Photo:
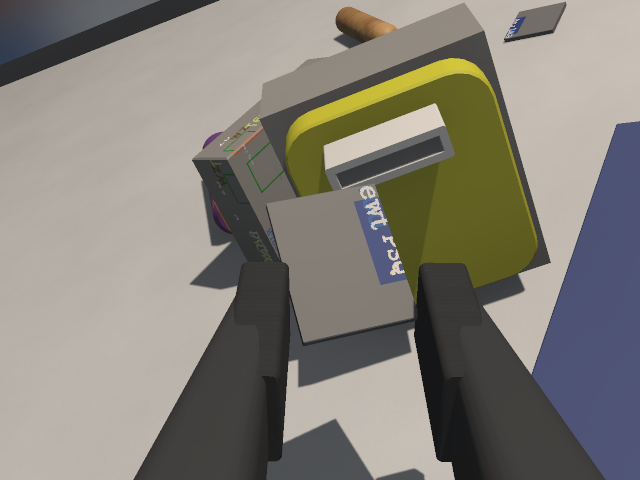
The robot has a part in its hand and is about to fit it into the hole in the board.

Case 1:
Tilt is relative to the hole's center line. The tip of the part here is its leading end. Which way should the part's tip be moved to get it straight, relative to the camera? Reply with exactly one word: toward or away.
away
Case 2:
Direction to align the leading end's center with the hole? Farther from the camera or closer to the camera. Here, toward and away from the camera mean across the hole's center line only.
Farther
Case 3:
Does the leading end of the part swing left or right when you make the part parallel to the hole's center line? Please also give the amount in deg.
Right, 9°
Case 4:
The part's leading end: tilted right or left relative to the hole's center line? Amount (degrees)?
Left, 9°
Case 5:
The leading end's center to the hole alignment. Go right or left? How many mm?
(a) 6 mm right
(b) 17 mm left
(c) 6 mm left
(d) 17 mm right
d
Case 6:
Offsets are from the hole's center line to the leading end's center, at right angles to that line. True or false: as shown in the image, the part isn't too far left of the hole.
False
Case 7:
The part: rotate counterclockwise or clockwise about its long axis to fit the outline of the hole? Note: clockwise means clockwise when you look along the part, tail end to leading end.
Counterclockwise
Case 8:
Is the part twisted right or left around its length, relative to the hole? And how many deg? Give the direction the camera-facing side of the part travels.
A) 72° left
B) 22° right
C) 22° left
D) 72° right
B
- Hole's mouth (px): (389, 162)
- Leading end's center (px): (320, 195)
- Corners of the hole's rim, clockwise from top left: (336, 174), (438, 136), (444, 151), (342, 188)
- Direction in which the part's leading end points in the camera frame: [-0.26, -0.87, 0.41]
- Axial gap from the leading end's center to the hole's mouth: 20 mm
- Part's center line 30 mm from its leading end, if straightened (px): (324, 273)
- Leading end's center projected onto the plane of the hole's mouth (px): (318, 155)
